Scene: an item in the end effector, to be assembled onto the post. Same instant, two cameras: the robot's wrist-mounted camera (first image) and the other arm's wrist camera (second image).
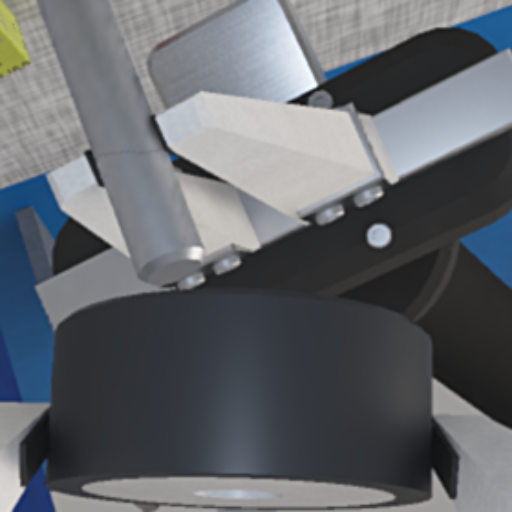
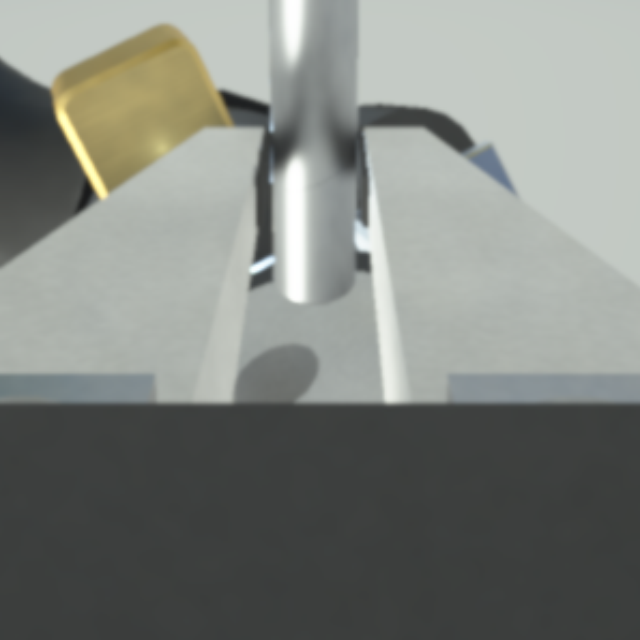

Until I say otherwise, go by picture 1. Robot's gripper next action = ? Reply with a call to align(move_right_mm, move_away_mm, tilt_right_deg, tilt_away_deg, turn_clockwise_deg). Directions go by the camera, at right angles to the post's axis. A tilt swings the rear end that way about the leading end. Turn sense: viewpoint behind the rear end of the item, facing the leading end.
align(-4.7, -0.9, 22, -1, 0)

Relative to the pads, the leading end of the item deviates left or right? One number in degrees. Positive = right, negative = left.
0
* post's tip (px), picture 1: (174, 272)
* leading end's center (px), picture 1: (242, 339)
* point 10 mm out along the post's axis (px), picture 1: (203, 348)
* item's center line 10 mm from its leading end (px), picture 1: (240, 423)
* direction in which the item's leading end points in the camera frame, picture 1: [0.03, -0.98, 0.17]
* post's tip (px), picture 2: (314, 287)
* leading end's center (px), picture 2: (275, 378)
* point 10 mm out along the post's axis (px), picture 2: (315, 363)
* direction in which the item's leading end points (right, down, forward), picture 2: [-0.37, -0.79, -0.49]
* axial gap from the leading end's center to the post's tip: 10.4 mm
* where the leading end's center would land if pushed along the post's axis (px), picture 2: (273, 298)
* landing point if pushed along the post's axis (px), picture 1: (212, 260)
